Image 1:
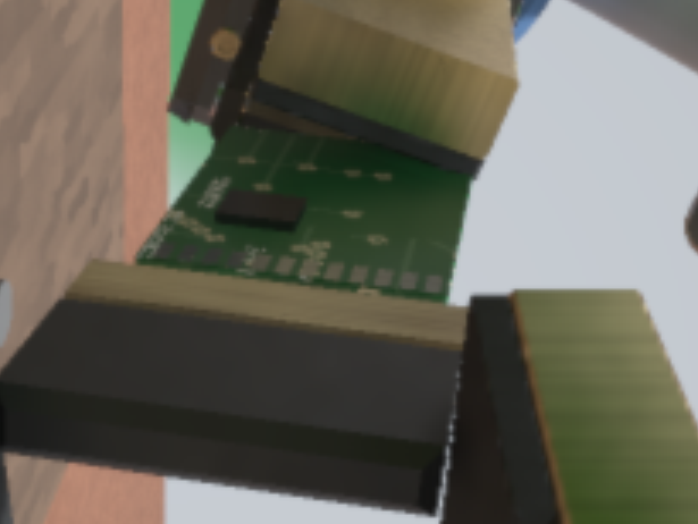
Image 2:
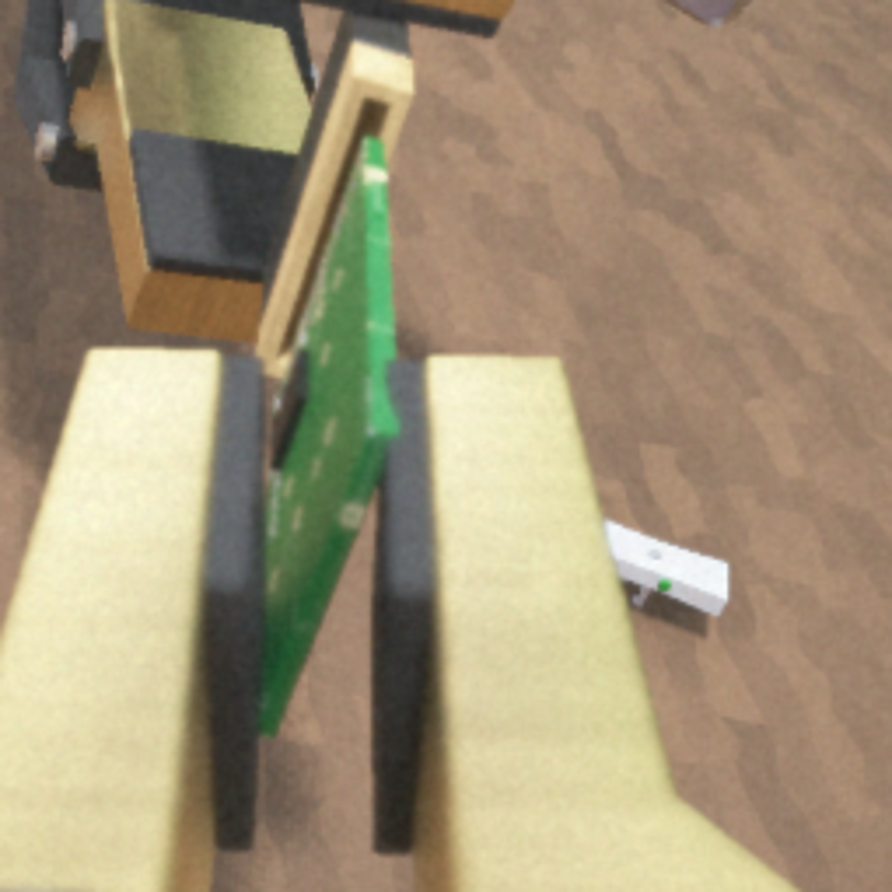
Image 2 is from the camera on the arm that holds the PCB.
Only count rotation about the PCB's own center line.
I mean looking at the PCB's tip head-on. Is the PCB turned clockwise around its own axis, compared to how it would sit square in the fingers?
No
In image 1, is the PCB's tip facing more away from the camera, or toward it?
Toward
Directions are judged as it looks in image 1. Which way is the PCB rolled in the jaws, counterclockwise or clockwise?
Counterclockwise
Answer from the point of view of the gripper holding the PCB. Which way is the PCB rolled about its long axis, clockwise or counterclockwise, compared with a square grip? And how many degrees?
Clockwise, 15.8°
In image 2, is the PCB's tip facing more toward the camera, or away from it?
Away
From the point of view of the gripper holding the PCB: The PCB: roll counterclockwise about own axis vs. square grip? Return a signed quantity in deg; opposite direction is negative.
-15.8
